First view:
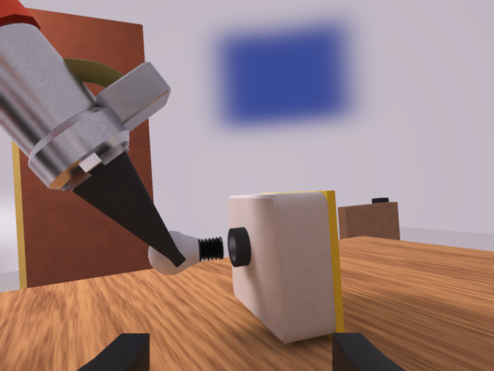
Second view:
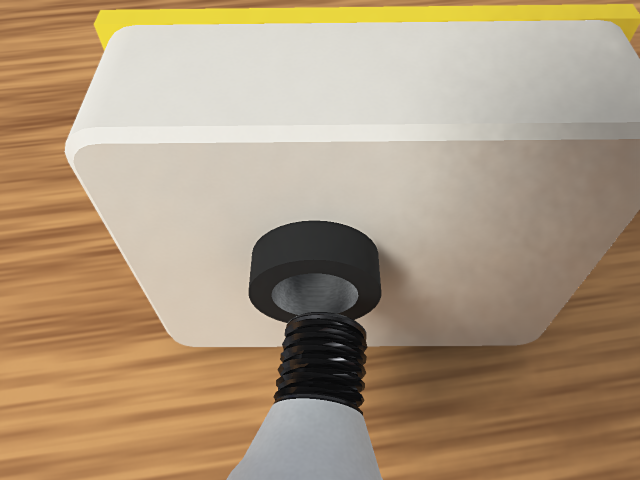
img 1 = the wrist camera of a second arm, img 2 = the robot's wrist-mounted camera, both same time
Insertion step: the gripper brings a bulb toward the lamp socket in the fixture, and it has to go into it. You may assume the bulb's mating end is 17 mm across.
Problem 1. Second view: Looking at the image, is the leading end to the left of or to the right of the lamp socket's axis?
Right
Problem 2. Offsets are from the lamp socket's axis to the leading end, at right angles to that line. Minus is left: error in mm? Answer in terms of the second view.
2.4 mm
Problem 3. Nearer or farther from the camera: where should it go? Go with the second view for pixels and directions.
farther
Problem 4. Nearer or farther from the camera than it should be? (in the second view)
nearer
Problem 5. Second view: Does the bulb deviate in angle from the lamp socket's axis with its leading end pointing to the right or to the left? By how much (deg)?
6 deg right
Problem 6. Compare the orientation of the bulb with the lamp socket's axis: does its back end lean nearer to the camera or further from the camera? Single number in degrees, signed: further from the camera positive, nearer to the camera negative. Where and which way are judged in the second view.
0
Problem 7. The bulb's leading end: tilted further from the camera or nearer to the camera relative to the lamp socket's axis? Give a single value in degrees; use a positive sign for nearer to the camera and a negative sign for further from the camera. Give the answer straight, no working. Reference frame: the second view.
0
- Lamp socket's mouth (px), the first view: (232, 247)
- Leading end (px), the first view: (222, 247)
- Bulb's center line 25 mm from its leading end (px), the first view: (186, 251)
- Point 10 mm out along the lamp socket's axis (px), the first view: (219, 249)
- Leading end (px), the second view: (326, 330)
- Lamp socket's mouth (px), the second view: (315, 296)
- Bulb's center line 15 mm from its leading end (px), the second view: (318, 404)
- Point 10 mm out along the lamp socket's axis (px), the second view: (314, 339)
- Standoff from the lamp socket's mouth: 8.4 mm
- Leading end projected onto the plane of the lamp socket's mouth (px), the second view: (326, 294)
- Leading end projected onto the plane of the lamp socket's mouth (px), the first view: (233, 246)
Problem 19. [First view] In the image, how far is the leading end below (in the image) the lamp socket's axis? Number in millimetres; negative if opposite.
-0.6
